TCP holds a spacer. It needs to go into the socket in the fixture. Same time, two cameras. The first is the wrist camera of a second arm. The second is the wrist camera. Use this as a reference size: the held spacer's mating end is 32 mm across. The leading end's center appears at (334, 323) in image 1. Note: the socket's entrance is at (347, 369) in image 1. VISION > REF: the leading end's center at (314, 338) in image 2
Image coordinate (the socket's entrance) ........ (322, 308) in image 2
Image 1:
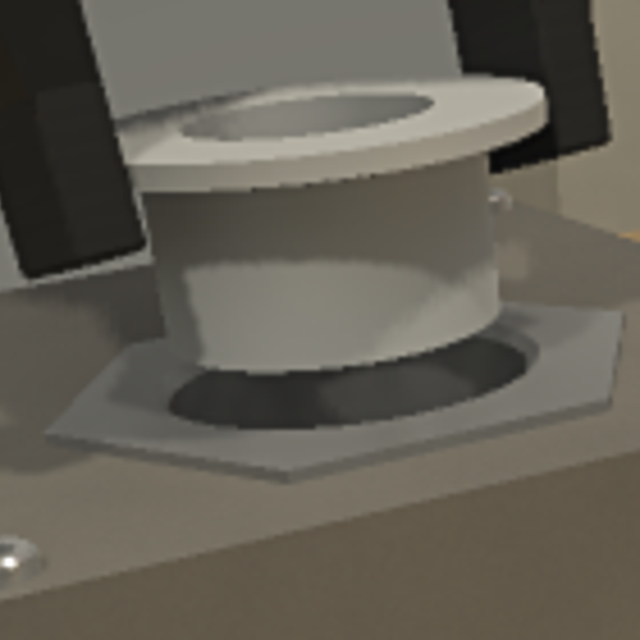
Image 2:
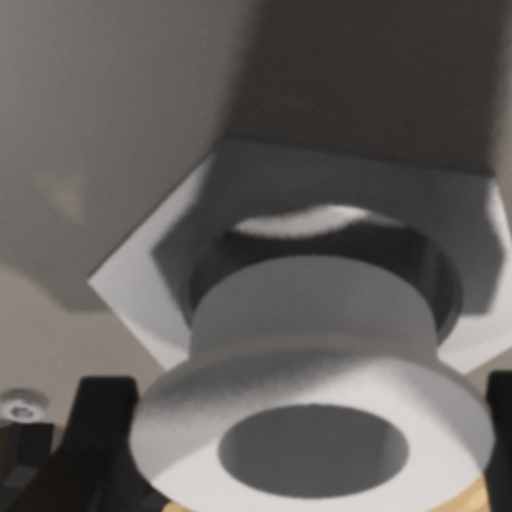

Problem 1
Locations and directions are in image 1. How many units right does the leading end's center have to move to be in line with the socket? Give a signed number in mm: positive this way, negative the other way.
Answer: +1

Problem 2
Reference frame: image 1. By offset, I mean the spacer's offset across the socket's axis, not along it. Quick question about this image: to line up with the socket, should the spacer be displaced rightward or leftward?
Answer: It should be displaced rightward.

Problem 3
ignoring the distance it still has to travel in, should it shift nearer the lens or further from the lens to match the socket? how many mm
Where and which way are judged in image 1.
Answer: further from the lens, 1 mm

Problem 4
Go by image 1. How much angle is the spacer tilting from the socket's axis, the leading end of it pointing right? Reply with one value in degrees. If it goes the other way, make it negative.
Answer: 0

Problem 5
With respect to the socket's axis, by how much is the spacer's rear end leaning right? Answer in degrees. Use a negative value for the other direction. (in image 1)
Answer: 0

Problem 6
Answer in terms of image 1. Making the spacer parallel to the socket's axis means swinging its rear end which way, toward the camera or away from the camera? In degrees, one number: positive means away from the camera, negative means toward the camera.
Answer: 0
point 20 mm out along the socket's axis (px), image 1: (317, 142)
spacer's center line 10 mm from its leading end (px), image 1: (319, 210)
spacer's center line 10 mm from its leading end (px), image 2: (314, 401)
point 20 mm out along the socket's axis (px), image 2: (323, 435)
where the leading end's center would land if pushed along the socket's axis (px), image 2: (314, 311)
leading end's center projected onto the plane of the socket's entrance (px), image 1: (341, 372)

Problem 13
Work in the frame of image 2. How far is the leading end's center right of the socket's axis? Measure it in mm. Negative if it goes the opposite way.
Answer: -1

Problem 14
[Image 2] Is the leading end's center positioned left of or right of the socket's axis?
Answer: left
